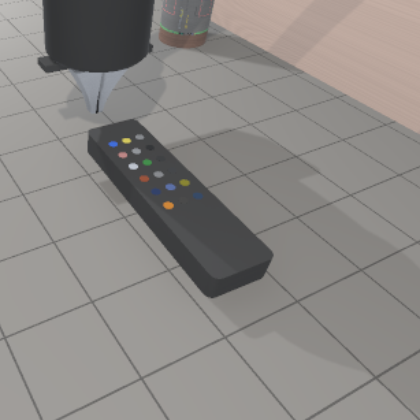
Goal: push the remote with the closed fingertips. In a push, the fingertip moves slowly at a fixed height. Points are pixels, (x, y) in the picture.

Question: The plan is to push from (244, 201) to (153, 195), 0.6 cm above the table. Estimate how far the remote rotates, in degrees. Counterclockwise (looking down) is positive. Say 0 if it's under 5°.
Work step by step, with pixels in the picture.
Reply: In the picture, it goes mostly left.
The center of mass is at (165, 194).
The push's line passes through the center of mass.
Pushing left, through the center of mass, slides it with almost no turn.
Answer: 0
